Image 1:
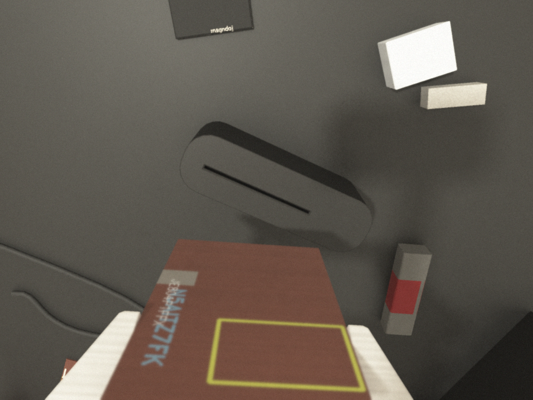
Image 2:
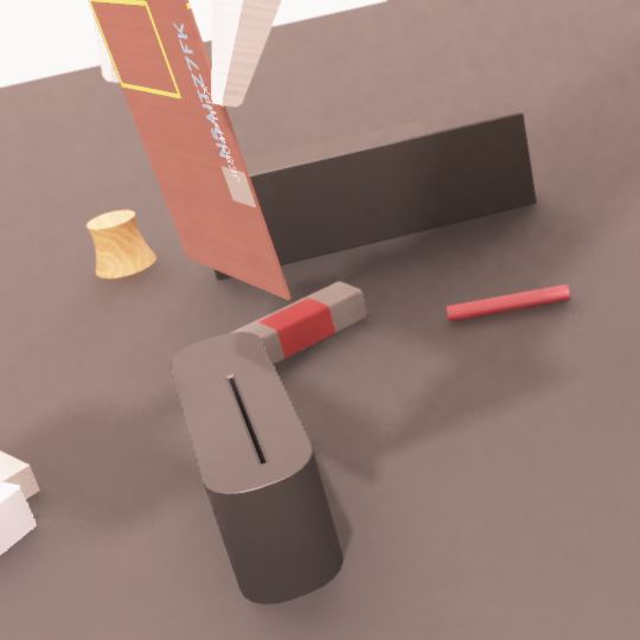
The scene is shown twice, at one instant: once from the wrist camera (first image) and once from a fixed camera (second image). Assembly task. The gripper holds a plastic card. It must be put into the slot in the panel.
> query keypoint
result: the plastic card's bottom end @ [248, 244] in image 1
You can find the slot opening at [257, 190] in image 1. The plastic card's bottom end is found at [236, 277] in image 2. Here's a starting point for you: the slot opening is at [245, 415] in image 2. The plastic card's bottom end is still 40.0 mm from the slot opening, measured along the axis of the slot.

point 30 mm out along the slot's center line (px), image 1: [256, 215]
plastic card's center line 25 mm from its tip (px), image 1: [247, 275]
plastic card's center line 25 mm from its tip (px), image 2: [204, 191]
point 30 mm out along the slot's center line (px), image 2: [216, 321]
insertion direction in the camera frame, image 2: [0.16, 0.87, 0.46]
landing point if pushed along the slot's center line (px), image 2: [274, 405]
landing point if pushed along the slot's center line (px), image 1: [251, 206]

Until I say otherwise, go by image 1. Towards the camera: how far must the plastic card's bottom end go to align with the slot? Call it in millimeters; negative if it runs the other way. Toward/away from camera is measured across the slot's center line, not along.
+8

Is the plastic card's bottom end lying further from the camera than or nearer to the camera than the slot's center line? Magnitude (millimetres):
8 mm further

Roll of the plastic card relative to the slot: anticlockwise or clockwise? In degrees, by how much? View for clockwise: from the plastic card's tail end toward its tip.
21° anticlockwise

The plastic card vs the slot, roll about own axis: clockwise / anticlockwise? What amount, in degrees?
21° anticlockwise

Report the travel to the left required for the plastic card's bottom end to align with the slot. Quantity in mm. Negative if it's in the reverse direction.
-2

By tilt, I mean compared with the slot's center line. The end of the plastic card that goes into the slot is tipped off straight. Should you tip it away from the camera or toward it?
toward

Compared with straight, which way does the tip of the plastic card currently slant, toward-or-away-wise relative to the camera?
Away from the camera

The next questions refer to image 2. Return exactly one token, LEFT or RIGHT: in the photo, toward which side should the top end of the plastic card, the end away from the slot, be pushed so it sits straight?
RIGHT

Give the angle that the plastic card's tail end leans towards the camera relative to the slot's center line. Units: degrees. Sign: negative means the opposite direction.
+1
